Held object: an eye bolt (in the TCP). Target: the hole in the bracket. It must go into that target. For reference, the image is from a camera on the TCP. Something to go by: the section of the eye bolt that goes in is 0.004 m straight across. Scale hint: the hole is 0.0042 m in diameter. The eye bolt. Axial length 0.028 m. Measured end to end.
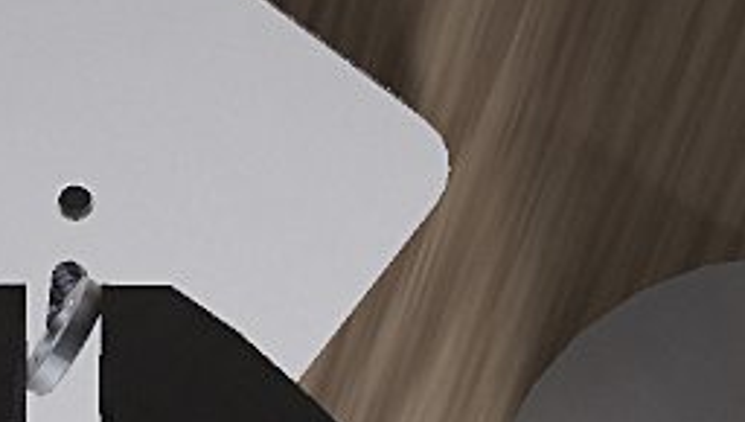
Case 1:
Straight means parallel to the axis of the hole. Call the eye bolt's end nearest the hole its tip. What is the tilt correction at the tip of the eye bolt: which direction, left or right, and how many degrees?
Left, 1.6°
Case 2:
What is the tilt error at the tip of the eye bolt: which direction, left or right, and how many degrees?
Right, 1.6°
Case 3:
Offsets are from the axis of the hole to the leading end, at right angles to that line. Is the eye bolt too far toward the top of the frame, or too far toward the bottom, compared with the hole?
Too far toward the bottom
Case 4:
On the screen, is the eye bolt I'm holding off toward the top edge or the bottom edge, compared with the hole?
bottom
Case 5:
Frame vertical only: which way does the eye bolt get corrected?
Toward the top
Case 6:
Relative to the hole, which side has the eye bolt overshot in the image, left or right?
Left
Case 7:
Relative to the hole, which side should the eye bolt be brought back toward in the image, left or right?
Right
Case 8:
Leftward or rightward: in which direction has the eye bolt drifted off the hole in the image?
Leftward
